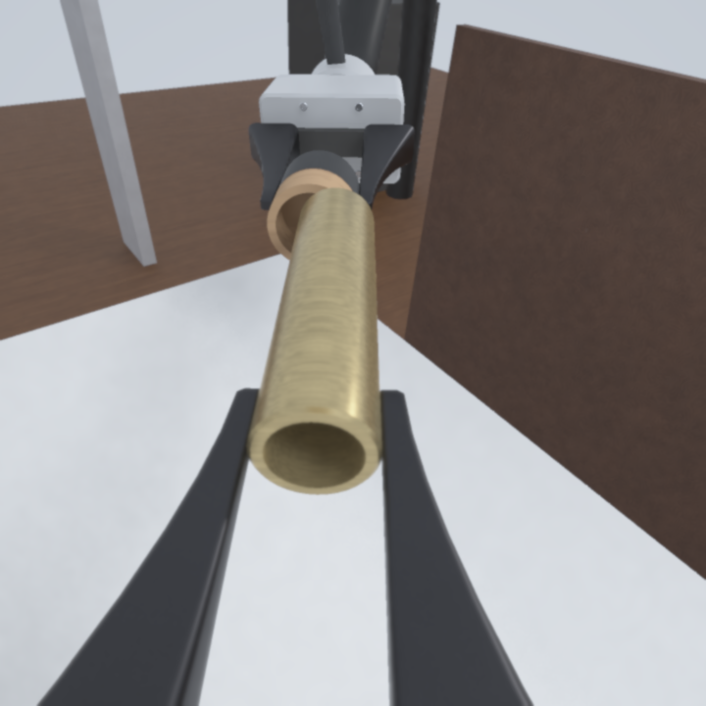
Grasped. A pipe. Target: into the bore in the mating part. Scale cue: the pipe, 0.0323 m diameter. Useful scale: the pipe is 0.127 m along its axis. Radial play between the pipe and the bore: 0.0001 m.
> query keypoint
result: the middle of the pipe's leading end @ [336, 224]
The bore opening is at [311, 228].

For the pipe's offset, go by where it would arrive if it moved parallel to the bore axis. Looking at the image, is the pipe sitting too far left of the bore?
No

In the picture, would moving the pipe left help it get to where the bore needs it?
Yes

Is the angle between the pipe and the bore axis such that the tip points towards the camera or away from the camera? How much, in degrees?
0°

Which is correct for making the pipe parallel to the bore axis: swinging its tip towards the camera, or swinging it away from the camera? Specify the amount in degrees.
0°

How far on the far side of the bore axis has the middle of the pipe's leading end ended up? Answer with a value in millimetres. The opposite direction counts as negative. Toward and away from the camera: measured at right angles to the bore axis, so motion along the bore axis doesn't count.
-7

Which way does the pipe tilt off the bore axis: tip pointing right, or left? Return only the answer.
Left

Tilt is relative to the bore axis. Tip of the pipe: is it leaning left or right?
Left.

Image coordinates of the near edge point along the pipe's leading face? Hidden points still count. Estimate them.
[344, 188]

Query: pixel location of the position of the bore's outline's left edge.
[275, 220]

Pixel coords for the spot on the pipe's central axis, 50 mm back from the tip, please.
[330, 285]

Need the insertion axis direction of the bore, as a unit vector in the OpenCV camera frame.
[0.04, -0.63, 0.78]

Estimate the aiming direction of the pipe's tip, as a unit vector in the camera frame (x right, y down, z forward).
[0.02, -0.64, 0.77]

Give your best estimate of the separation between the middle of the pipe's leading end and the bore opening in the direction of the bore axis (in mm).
6 mm

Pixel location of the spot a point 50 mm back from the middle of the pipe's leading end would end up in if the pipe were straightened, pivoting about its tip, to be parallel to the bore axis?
[327, 284]

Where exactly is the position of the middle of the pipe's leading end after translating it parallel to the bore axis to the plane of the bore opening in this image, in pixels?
[337, 218]

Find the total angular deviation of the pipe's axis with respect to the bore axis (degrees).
2°
